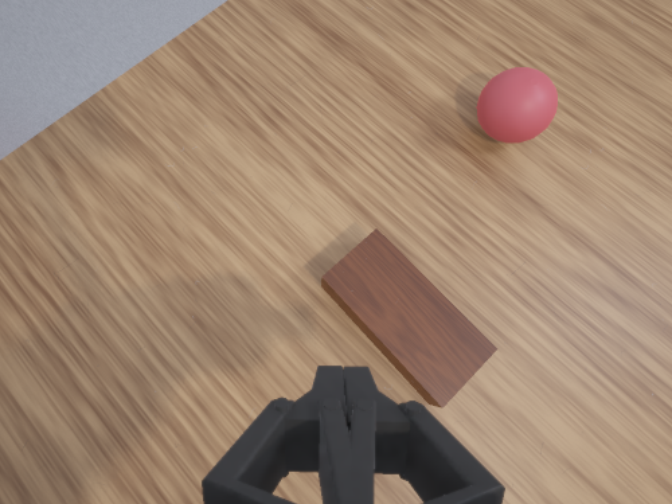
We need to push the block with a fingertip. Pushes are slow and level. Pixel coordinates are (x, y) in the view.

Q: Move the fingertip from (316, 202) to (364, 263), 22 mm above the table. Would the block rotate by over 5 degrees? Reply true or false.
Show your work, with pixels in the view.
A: In the view, it goes mostly down.
The center of mass is at (402, 315).
The push's line passes through the center of mass.
Pushing down, through the center of mass, slides it with almost no turn.
Answer: false
